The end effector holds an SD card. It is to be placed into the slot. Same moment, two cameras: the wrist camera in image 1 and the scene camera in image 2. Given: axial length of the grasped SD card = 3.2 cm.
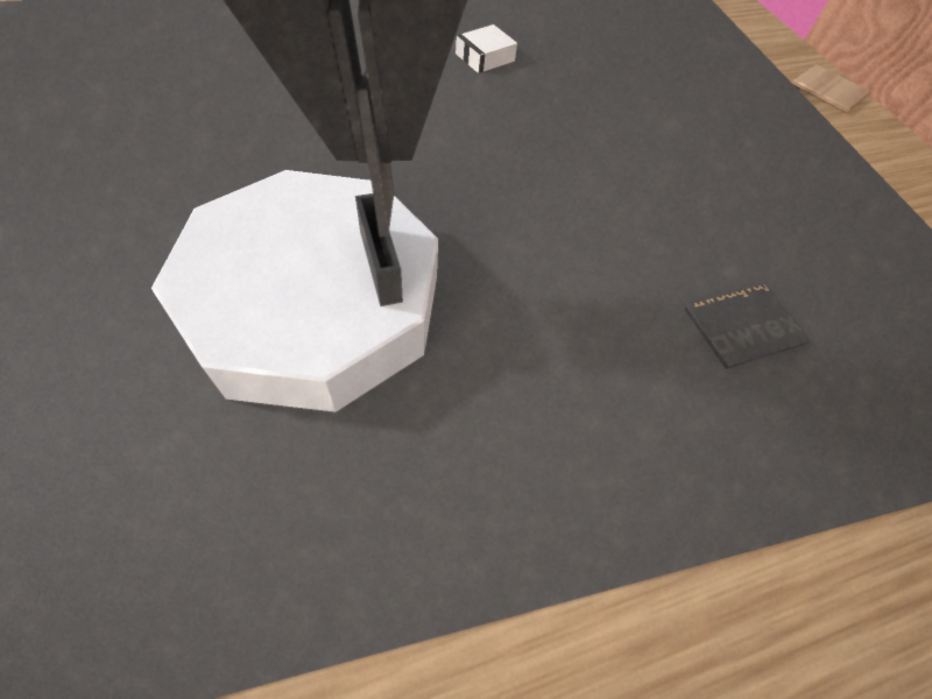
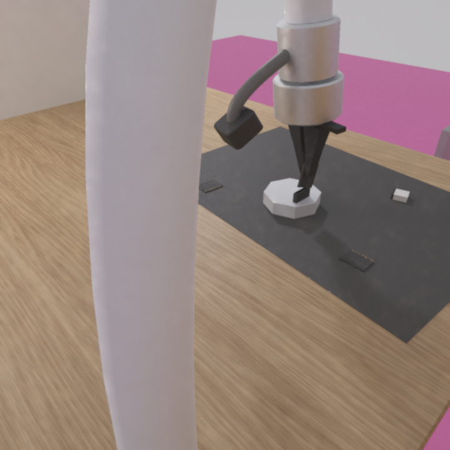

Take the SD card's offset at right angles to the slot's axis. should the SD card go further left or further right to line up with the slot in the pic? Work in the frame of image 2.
further left

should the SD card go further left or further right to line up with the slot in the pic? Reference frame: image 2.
further left

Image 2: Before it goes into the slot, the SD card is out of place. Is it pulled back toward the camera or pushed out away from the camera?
Pulled back

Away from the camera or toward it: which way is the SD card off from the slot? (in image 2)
toward

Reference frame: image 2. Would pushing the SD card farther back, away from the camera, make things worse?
No

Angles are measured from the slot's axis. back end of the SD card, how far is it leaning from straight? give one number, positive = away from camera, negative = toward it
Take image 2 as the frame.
+15°

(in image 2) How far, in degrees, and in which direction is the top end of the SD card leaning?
10° to the right
